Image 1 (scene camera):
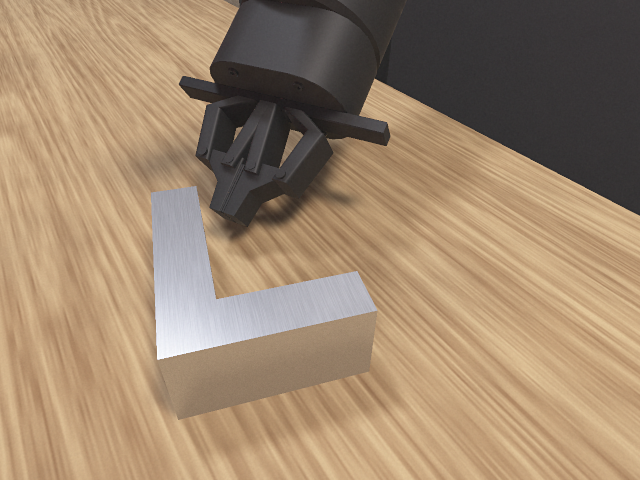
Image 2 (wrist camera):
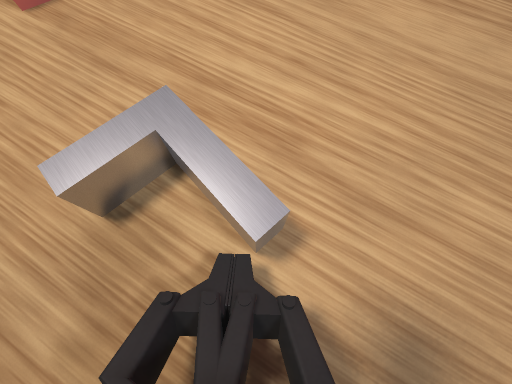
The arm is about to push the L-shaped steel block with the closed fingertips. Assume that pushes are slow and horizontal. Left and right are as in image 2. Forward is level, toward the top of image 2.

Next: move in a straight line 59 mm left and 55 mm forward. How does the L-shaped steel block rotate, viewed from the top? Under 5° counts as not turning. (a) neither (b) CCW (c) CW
c
